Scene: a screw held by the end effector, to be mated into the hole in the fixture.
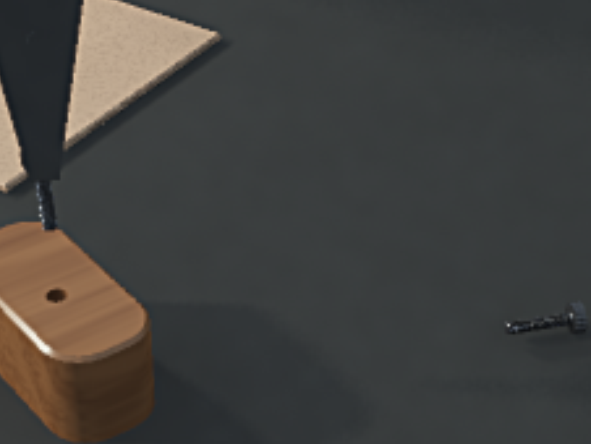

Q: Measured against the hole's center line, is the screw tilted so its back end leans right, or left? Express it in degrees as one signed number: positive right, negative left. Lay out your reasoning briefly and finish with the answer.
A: Lower end at (50, 227)
10 mm back along its center line: (43, 187)
If it were straight, that would be at (46, 186)
The difference has a component of 2.2 px left
At about 5.15 px/mm, that's 2.2 / 5.15 = 0.4 mm
Its back end leans asin(0.4 / 10) = 2° that way, so its lower end points right
So: -2

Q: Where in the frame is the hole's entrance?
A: (56, 295)

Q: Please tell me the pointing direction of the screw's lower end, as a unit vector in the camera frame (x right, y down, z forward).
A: [0.01, 0.79, 0.62]

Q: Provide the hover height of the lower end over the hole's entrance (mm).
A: 16.7 mm

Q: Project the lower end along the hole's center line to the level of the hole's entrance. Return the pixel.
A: (57, 292)
